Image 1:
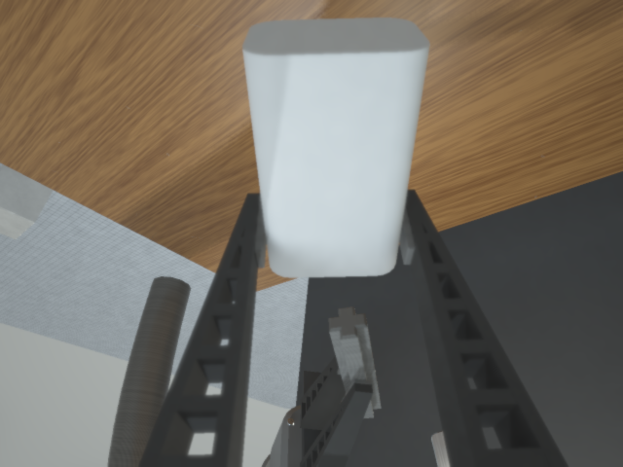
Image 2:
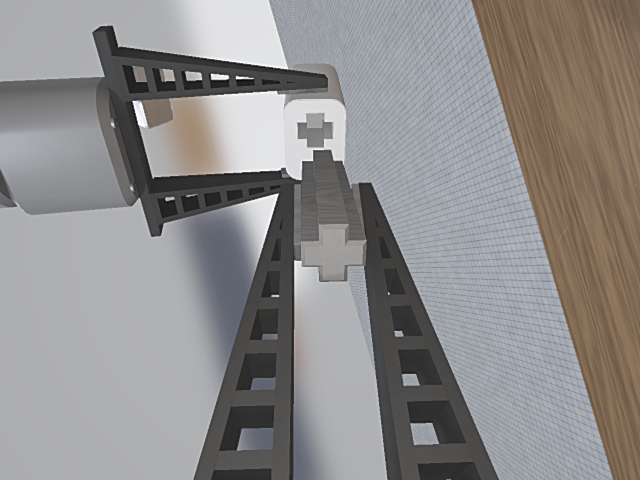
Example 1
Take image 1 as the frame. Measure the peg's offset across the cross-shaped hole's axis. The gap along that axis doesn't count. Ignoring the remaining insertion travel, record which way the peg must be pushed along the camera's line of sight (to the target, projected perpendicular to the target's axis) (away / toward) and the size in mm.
Toward, 1.8 mm

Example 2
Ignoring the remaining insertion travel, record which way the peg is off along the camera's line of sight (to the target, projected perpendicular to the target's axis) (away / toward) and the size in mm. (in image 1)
Away, 1.8 mm

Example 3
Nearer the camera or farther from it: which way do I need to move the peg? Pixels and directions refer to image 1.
Nearer the camera.

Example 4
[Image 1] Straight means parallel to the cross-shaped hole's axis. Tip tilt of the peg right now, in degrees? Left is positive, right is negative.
+10°

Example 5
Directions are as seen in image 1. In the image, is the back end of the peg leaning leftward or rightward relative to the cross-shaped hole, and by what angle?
Rightward, 10°

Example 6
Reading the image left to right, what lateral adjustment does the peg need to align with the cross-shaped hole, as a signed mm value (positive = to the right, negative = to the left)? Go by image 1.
-1.4 mm

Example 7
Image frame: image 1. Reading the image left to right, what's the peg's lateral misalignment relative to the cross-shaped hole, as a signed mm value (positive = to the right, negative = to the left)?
+1.4 mm
